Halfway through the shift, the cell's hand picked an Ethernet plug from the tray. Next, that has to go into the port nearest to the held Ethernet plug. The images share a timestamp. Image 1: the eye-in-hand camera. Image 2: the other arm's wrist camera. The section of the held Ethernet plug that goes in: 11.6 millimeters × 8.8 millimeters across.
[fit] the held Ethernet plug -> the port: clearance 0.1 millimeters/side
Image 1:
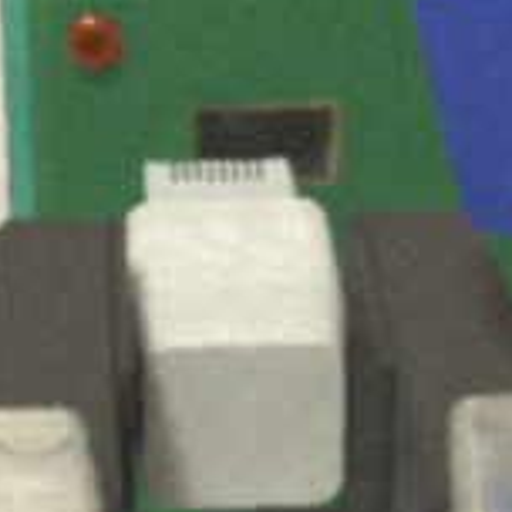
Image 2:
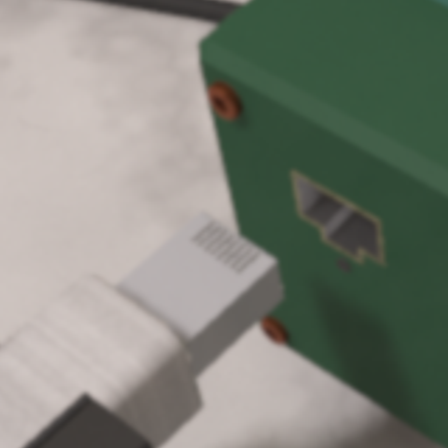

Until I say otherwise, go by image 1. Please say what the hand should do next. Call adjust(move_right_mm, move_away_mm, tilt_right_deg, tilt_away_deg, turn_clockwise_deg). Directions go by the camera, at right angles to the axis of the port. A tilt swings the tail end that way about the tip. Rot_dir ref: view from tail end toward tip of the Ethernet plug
adjust(5.0, 1.2, 2, 1, 0)
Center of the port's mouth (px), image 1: (264,144)
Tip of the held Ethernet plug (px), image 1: (215,196)
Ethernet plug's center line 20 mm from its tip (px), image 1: (229,311)
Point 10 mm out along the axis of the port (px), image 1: (277,194)
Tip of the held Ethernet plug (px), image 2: (244,253)
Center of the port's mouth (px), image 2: (338,217)
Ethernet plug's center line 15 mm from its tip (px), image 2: (147,339)
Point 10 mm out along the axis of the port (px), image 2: (280,274)
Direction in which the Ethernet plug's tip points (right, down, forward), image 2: [0.65, -0.65, 0.40]
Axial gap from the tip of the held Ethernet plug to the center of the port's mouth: 10 mm
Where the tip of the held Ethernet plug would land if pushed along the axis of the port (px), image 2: (303,196)
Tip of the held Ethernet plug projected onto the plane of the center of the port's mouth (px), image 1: (205,145)

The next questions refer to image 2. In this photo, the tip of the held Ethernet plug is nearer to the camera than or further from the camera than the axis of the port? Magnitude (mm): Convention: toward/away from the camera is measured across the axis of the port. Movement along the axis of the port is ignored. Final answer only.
Further, 3 mm

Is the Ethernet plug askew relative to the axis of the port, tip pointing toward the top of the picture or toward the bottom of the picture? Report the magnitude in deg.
Down, 2°

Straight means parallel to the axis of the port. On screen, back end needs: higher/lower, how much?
Lower, 2°
